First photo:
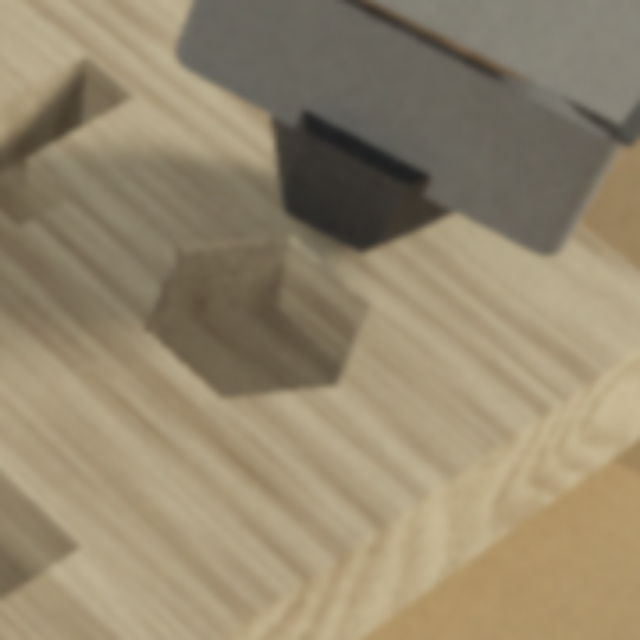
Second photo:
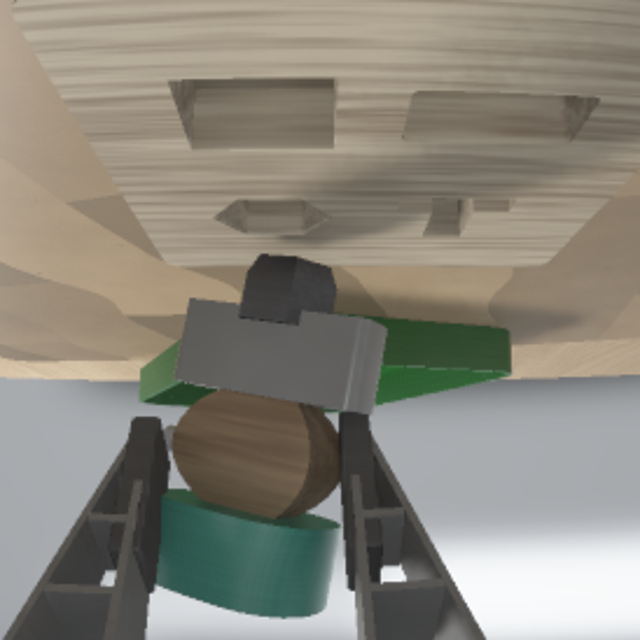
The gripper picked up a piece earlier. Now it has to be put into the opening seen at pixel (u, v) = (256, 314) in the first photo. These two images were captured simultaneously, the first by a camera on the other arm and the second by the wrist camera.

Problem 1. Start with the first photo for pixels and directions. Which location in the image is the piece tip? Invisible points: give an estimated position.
[351, 187]
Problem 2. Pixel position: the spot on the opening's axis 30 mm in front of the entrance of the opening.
[286, 93]
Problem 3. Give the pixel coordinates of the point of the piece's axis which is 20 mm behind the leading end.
[412, 56]
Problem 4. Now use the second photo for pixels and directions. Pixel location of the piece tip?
[294, 264]
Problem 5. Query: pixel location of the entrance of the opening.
[272, 218]
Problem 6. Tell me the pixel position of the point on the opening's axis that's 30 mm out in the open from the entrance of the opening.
[270, 373]
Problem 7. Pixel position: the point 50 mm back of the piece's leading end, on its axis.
[250, 500]
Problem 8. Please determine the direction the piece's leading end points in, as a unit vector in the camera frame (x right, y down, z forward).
[0.18, -0.97, 0.18]
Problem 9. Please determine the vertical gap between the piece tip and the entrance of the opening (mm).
4.6 mm
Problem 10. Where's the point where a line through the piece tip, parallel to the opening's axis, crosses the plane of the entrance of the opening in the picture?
[294, 243]
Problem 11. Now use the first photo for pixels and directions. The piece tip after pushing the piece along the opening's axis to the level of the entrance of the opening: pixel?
[346, 219]
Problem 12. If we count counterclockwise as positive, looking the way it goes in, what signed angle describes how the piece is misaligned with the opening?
24°
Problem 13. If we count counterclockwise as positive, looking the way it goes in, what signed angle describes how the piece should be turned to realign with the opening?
-24°
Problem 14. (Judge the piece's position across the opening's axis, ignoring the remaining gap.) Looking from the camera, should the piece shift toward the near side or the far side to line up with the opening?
Near side
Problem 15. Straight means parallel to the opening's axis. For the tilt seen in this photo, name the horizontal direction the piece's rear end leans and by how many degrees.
Right, 11°
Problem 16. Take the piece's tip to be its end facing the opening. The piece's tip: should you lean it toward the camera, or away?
toward
